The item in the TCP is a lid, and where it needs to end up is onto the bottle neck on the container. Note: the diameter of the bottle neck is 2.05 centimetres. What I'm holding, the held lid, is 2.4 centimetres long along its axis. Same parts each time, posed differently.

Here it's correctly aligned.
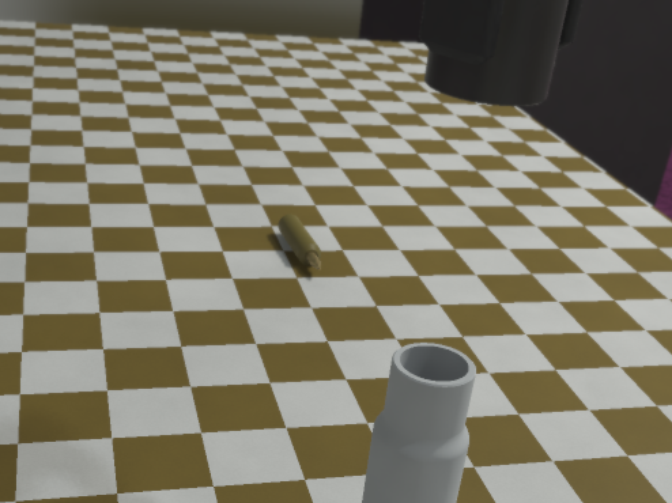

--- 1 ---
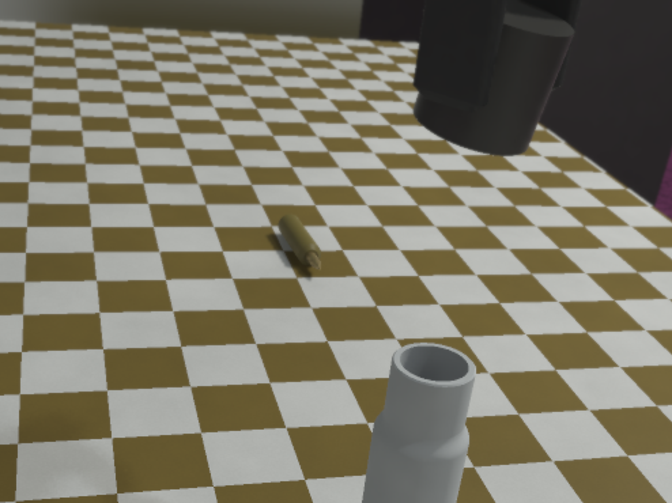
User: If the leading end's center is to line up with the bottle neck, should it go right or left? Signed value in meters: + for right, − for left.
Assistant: +0.0015

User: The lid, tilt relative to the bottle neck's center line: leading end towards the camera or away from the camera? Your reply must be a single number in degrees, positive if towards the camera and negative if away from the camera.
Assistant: -3

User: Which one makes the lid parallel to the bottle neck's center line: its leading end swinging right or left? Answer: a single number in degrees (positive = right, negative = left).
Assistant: +10

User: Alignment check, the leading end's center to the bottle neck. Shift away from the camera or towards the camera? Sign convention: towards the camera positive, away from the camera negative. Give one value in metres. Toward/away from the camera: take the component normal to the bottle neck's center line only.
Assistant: -0.0009

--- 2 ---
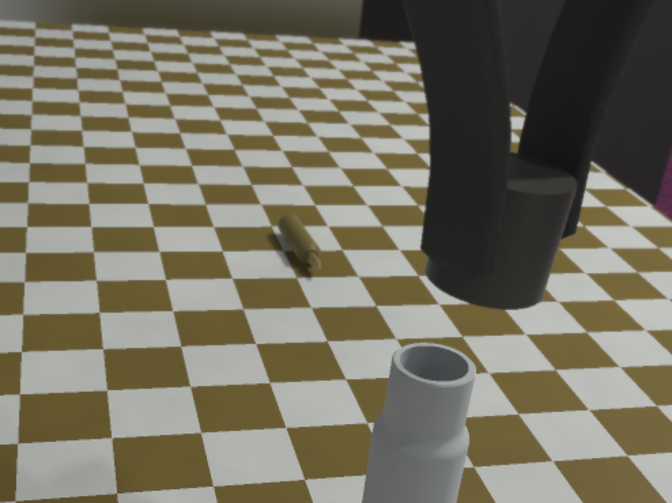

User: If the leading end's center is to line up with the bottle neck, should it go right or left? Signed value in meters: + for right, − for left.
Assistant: -0.0073

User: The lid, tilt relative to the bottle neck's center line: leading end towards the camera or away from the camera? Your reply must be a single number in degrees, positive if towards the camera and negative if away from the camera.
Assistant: +1

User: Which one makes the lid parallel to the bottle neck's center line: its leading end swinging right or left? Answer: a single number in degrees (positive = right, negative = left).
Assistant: +3

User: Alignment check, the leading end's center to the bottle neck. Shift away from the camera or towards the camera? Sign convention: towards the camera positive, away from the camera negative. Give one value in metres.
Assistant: -0.0167

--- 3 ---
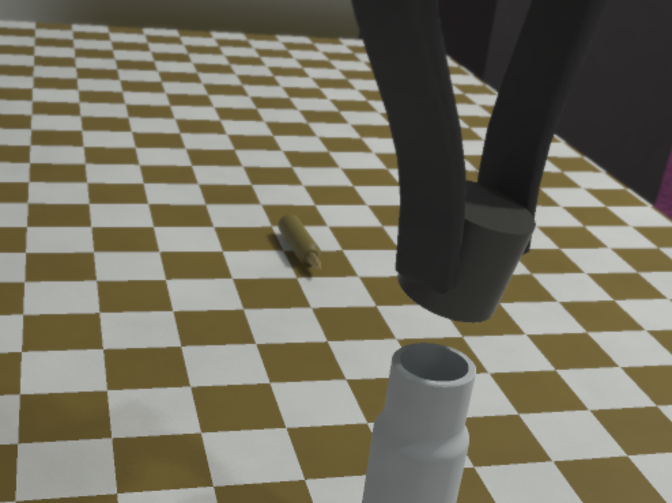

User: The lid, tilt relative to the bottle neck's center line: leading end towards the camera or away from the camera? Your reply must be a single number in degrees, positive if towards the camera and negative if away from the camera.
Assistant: -1

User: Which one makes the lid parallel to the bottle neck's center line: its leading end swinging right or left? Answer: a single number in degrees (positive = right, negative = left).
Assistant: +12

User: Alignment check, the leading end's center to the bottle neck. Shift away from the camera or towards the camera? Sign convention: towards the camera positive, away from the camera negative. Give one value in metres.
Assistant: +0.0104

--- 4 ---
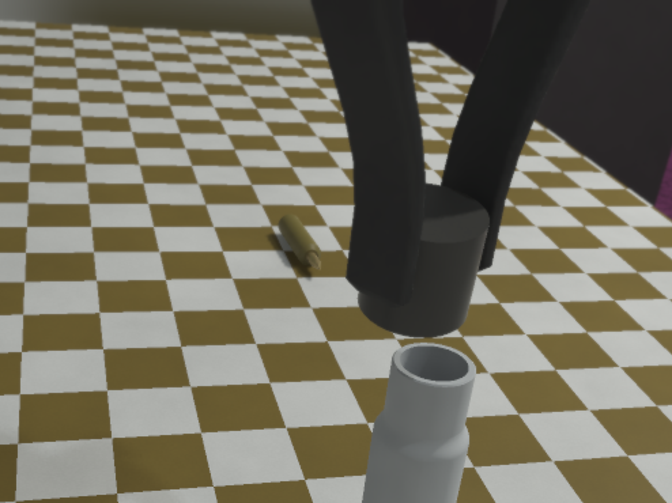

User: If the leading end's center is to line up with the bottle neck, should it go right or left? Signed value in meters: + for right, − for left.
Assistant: +0.0074

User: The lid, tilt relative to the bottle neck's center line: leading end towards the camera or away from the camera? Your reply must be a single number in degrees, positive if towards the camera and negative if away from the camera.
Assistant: -8

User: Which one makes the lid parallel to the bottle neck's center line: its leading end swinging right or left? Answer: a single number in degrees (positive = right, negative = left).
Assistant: +2

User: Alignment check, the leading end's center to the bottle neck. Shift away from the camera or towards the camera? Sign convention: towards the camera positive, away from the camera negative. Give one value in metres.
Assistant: -0.0056
